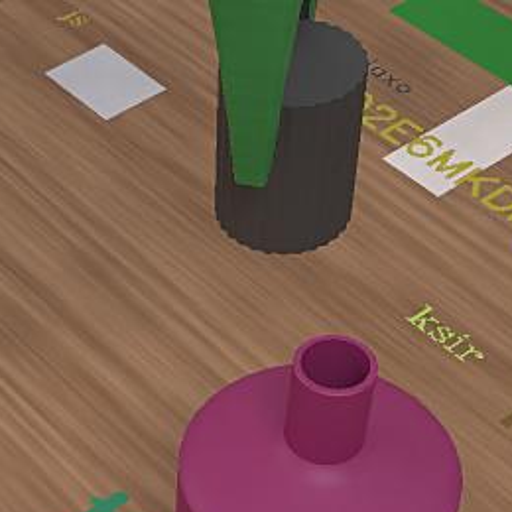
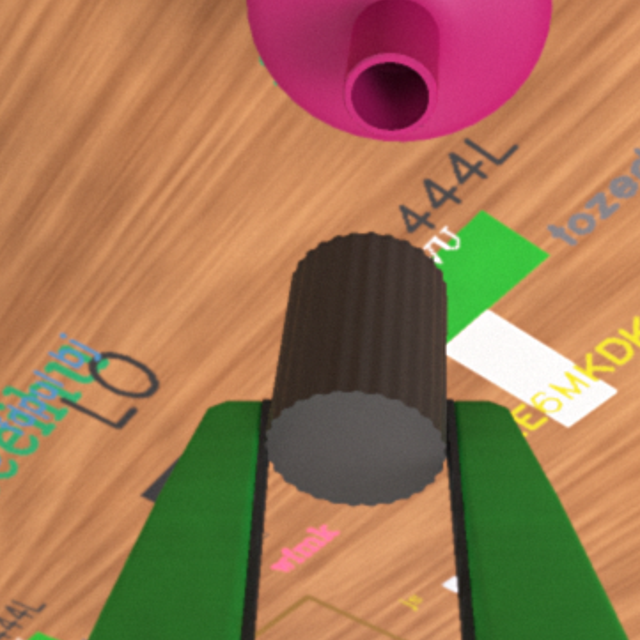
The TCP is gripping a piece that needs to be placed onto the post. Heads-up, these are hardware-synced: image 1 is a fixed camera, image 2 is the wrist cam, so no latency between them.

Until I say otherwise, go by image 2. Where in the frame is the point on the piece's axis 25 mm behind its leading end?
(355, 442)
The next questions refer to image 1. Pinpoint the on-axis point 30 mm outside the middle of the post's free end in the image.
(358, 224)
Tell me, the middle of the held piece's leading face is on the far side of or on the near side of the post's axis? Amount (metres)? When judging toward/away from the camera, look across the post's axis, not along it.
Far side, 0.002 m
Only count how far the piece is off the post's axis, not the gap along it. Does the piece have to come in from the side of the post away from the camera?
Yes
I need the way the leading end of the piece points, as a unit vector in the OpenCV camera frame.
[0.09, 0.63, 0.77]
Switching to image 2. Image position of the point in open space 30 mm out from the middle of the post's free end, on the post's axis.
(378, 223)
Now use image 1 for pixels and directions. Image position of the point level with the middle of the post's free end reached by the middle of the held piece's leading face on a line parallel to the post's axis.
(267, 346)
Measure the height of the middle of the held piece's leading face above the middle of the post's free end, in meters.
0.030 m
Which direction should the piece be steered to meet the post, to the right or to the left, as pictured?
It should be steered to the right.
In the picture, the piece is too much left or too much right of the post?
Too much left
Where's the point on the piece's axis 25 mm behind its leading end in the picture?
(292, 69)
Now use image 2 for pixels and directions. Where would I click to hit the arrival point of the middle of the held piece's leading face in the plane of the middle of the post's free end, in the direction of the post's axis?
(381, 162)
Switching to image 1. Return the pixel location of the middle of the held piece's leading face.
(282, 208)
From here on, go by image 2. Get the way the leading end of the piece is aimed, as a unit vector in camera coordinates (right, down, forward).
[0.06, -0.68, 0.73]
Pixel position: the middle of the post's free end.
(390, 97)
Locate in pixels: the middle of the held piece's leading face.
(368, 292)
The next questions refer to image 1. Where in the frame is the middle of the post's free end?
(335, 363)
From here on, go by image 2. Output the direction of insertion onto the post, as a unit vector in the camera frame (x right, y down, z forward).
[0.07, -0.65, 0.75]
